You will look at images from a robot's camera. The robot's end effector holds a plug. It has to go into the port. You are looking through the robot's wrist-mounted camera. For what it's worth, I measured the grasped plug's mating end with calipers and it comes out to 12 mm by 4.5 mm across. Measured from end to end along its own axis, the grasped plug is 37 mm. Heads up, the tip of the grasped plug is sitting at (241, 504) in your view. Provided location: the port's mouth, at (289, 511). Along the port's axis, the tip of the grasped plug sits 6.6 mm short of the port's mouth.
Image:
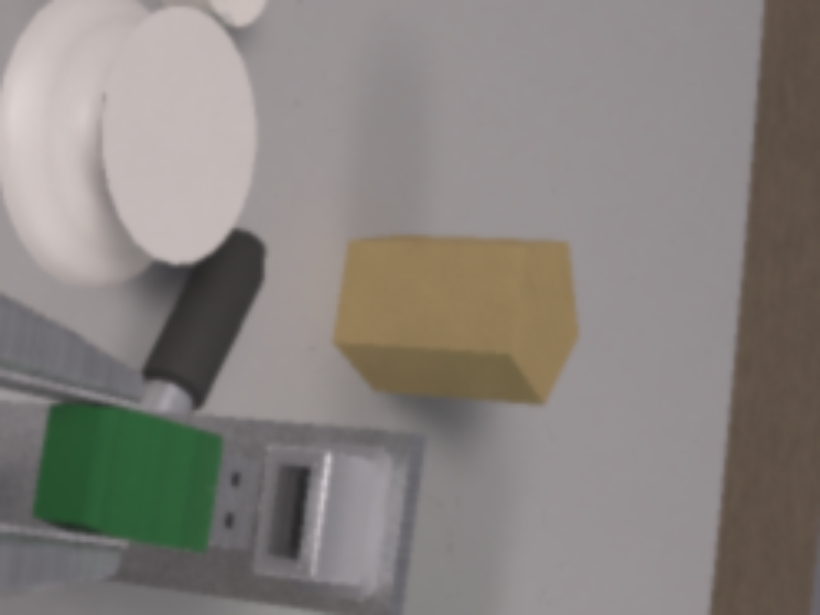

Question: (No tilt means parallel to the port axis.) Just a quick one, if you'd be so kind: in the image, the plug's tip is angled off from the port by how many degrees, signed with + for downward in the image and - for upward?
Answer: +2°
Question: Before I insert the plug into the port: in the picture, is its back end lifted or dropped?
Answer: Lifted
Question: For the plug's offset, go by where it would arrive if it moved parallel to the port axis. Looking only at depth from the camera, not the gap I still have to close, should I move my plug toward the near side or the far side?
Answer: Toward the near side.
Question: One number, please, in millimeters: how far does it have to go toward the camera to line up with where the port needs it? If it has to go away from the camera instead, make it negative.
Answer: +3.3 mm
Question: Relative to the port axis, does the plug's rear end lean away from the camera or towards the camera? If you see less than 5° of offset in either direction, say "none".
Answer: none
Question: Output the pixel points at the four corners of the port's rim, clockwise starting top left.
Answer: (279, 463), (311, 466), (299, 560), (267, 556)
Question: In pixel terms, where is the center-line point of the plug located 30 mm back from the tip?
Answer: (102, 471)
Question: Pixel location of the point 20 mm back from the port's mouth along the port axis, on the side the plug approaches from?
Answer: (204, 498)
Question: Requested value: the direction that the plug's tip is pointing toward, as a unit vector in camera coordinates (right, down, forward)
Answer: [0.39, 0.03, 0.92]
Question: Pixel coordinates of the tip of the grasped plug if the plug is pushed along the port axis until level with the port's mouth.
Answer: (268, 508)
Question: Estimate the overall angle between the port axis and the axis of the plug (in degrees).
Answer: 2°
